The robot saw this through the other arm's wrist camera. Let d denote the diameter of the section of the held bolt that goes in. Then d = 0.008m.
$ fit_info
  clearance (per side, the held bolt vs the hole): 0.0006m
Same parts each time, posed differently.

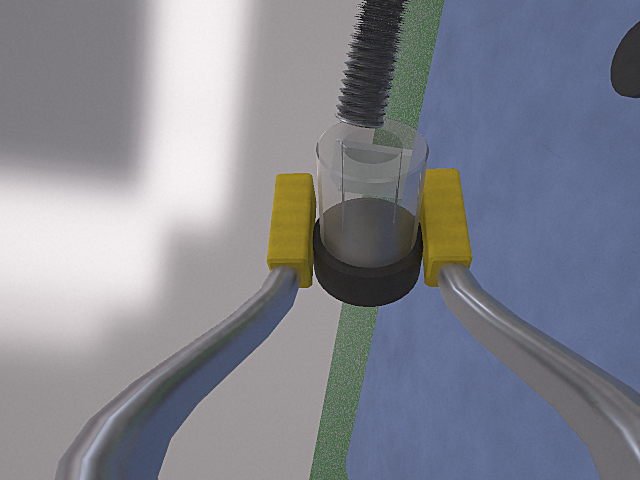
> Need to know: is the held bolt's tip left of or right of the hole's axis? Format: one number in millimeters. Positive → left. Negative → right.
2.1
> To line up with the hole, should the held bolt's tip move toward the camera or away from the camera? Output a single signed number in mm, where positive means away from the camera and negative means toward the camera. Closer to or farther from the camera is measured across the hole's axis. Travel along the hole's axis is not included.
-4.1
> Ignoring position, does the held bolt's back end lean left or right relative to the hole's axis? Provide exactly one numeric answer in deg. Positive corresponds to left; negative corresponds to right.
-10.5
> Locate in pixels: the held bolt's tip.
(359, 121)
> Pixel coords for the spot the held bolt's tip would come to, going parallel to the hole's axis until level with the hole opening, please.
(358, 129)
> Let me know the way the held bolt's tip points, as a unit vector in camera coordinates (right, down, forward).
[-0.18, 0.88, 0.44]

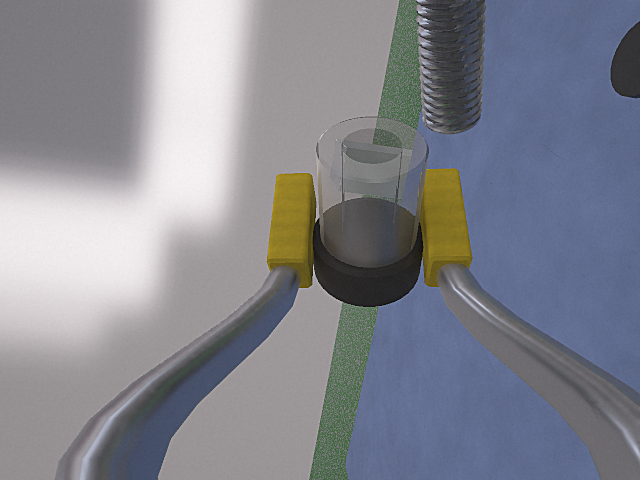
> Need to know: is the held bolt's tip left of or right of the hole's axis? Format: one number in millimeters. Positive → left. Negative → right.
-10.8
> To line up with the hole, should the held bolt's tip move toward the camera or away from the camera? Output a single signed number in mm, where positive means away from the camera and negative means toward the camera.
0.2
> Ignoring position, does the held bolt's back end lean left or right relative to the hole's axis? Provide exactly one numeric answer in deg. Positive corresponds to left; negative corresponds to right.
9.0
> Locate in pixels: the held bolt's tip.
(451, 118)
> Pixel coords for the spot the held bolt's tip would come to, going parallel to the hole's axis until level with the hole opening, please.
(445, 151)
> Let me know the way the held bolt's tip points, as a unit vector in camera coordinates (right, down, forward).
[0.20, 0.65, 0.73]

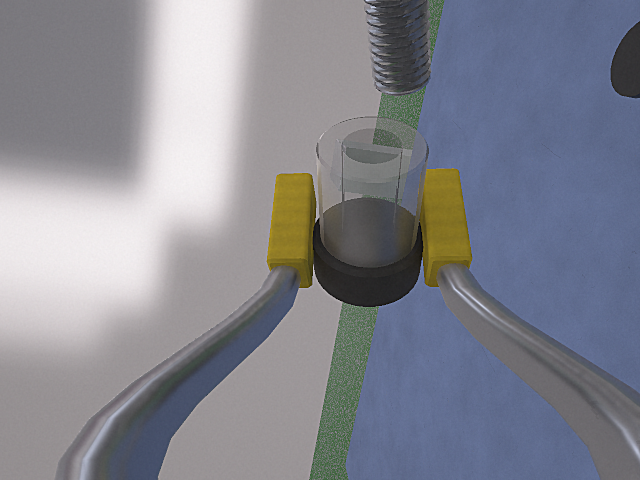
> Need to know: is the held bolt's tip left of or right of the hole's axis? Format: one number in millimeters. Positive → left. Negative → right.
-3.6
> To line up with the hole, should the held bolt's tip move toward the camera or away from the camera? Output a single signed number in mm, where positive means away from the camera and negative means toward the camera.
-1.3
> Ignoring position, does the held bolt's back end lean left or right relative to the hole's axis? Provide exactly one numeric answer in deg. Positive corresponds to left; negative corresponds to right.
8.2
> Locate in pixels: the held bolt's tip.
(401, 80)
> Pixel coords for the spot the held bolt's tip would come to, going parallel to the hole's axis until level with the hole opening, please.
(396, 141)
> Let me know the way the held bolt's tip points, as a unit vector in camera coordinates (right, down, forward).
[0.19, 0.66, 0.73]

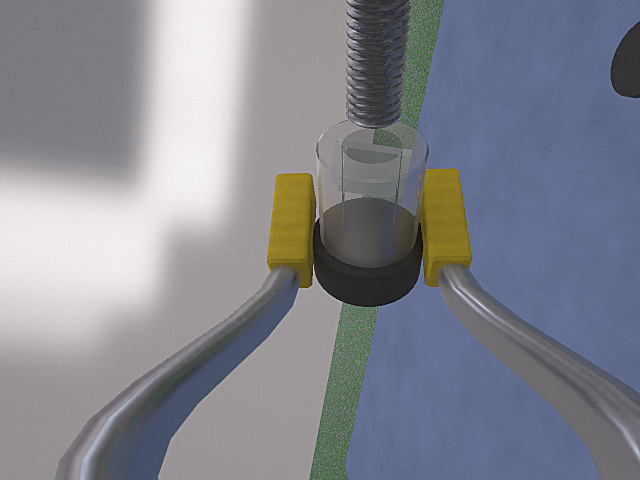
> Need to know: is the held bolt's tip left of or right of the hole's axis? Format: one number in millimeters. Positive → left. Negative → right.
0.0
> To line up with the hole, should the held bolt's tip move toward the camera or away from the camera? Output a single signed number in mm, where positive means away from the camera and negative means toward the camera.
0.0
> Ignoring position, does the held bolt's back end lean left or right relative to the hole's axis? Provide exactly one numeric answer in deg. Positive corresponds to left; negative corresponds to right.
0.0
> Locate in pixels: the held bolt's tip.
(373, 114)
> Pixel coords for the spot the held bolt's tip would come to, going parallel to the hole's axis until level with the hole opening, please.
(372, 145)
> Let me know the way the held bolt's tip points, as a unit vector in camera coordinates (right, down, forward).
[0.04, 0.70, 0.71]
